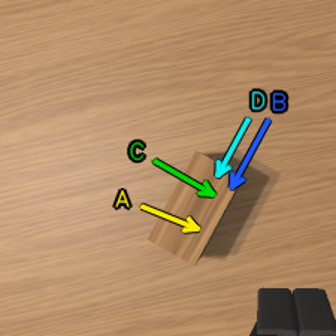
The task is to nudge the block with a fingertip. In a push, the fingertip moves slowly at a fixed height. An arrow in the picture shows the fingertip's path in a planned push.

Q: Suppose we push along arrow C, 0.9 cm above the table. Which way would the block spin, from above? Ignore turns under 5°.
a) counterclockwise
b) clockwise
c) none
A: b

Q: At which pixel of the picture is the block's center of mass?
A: (198, 206)

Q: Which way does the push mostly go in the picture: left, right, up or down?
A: right
